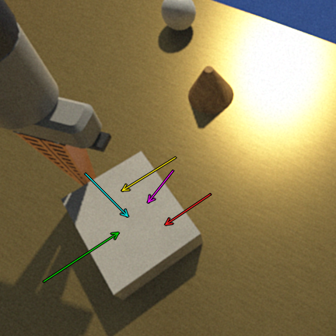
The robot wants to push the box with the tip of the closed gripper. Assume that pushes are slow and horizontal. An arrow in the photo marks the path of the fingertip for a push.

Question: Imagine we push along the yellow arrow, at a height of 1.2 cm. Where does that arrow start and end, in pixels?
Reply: From [175, 157] to [122, 190]

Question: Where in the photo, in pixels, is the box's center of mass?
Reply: [132, 221]

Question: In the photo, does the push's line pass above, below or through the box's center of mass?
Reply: Above it

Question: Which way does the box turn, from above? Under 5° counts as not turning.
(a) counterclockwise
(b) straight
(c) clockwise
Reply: a
